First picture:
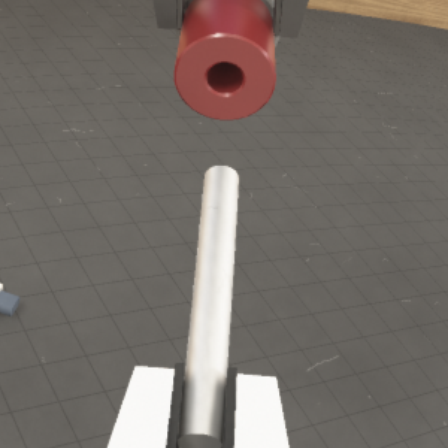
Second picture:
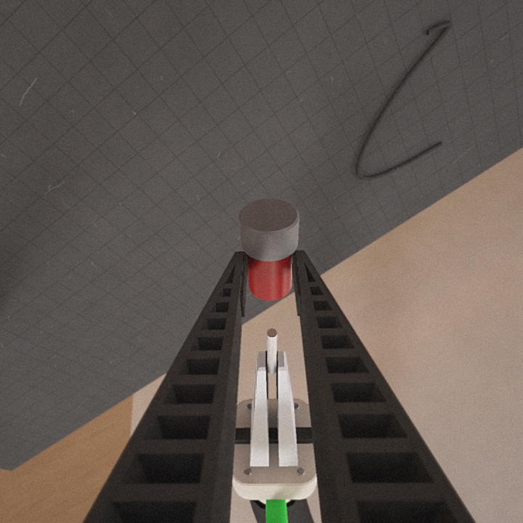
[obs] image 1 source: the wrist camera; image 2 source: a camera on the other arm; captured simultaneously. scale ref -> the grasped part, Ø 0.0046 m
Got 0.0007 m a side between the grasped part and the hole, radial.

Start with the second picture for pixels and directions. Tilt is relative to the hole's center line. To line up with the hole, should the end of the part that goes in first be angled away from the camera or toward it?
away
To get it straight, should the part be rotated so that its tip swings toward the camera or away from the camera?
Away from the camera
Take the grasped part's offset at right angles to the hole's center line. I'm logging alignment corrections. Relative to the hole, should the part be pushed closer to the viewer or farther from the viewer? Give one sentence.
It should be pushed farther from the viewer.
